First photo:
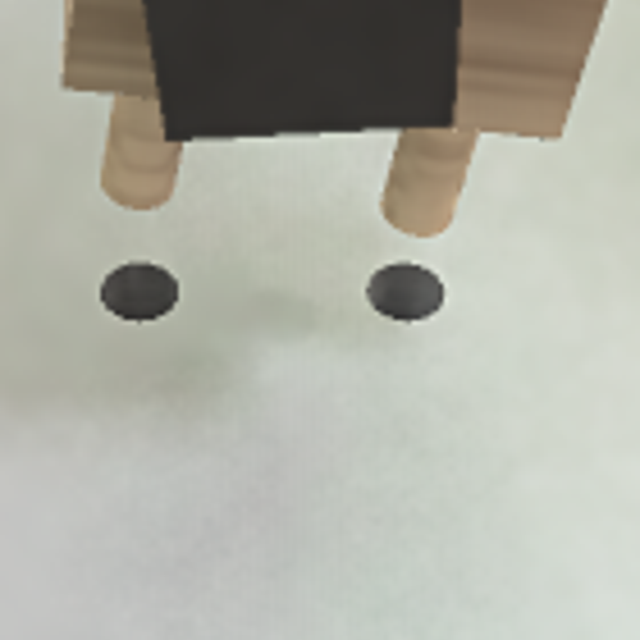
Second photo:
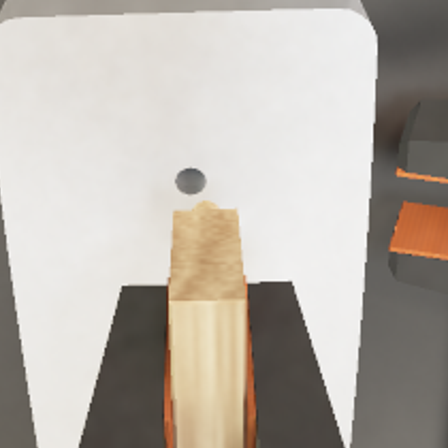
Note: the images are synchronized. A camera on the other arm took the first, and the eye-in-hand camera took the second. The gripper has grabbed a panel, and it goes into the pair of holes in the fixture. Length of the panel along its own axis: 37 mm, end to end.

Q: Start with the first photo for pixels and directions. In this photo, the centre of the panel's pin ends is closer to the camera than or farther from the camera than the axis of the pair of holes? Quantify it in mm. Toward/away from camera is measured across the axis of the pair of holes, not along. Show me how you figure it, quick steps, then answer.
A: The first photo: tip at (276, 203), pair of holes at (273, 291)
The second photo: tip at (207, 261), pair of holes at (192, 226)
Let g be the gap along the axis, d the offset away from the first photo's camera, and s the offset to the right in the first photo
s ≈ 0.0 mm
In the first photo it looks 5.1 mm out along the axis: 0.67 g + 0.74 d = 5.1
In the second photo it looks 2.2 mm across the axis (right is positive): -1.0 d + 0.04 s = 2.2
Solving: g = 10.0 mm, d = -2.2 mm
So: 2.2 mm closer
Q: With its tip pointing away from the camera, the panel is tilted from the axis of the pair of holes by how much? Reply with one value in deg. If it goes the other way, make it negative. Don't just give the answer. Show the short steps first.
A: If it were straight, the panel would be seen about 44° from end-on
It's seen about 45° from end-on
Its tail end leans 45 - 44 = 1° farther from the camera, so its tip points closer to the camera
So: -1
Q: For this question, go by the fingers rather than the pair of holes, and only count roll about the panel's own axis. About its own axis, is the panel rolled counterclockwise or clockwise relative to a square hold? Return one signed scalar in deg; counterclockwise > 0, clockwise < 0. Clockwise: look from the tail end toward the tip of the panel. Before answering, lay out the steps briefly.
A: Across its tip, its midline runs from (100, 186) to (449, 220)
Square in the fingers, that would run from (100, 186) to (449, 220)
So it's rolled about 0°
So: 0
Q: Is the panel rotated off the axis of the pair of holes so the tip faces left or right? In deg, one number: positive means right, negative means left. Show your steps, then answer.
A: Tip at (276, 203)
10 mm back along its center line: (306, 76)
If it were straight, that would be at (282, 75)
The difference has a component of 24.6 px right
At about 18.3 px/mm, that's 24.6 / 18.3 = 1.3 mm
Its tail end leans asin(1.3 / 10) = 7° that way, so its tip points left
So: -7
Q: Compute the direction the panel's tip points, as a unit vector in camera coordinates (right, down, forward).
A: [-0.14, 0.69, 0.71]
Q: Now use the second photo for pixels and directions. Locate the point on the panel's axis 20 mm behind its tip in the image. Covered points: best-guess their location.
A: (208, 328)
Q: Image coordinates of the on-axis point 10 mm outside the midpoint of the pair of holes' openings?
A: (192, 261)
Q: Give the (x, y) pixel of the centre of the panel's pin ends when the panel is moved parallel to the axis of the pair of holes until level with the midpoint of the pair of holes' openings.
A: (206, 226)
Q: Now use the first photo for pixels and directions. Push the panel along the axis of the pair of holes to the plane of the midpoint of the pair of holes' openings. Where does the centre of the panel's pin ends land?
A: (270, 319)
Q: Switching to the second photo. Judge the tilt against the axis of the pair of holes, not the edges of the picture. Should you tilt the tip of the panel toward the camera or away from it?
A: toward
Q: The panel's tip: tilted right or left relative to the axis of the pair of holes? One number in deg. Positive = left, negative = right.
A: 0
